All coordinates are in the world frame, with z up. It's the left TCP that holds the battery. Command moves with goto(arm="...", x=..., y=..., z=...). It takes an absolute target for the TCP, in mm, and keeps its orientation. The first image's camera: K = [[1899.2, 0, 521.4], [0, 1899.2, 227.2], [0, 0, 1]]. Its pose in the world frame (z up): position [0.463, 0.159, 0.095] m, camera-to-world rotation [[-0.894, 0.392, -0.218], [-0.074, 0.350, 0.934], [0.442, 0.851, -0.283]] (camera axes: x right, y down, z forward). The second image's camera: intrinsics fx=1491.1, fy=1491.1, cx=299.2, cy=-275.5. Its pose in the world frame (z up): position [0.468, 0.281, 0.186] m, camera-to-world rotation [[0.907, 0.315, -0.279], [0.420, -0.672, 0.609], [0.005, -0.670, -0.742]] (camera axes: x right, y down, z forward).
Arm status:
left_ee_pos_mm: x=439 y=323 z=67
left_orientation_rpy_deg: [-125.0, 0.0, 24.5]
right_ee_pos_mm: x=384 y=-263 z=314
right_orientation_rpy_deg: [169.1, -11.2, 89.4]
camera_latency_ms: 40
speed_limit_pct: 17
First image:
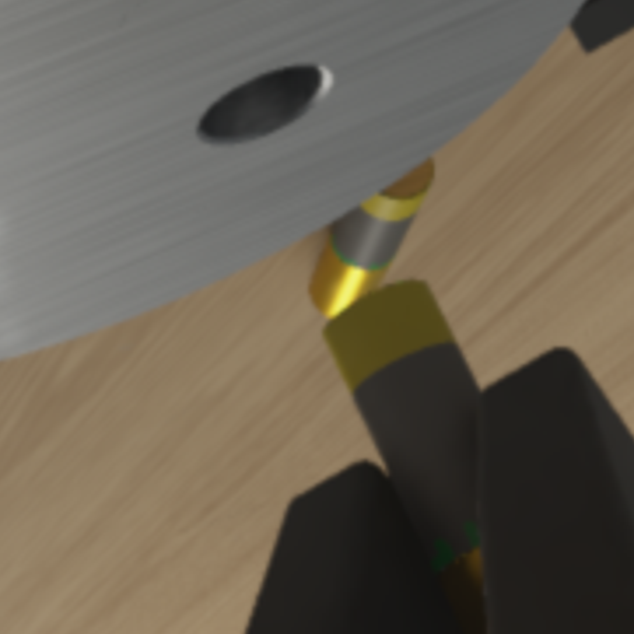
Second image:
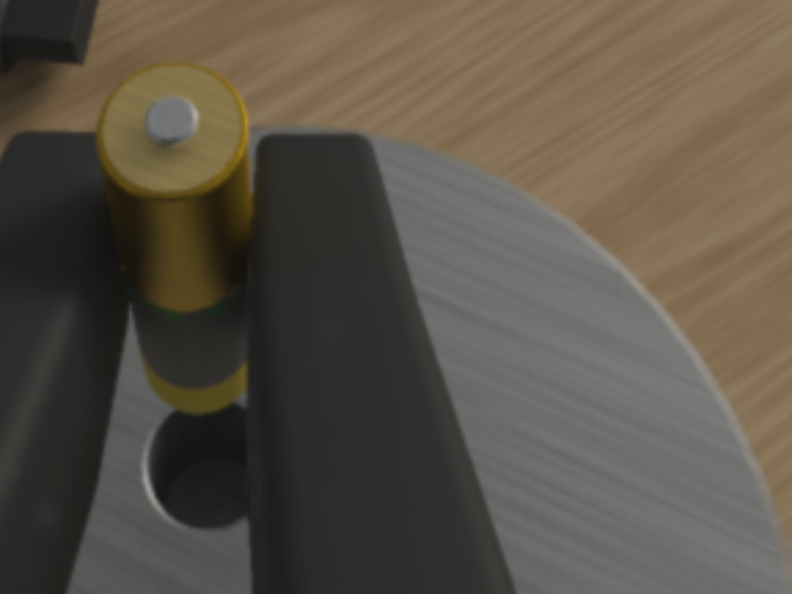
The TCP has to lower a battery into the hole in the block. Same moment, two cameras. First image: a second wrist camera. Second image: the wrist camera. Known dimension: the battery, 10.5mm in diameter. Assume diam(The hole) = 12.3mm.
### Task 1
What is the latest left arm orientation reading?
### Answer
[-125.0, 0.0, 24.5]
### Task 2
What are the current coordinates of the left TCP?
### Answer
x=439 y=323 z=67
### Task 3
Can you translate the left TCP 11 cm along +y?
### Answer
goto(arm="left", x=439, y=433, z=67)
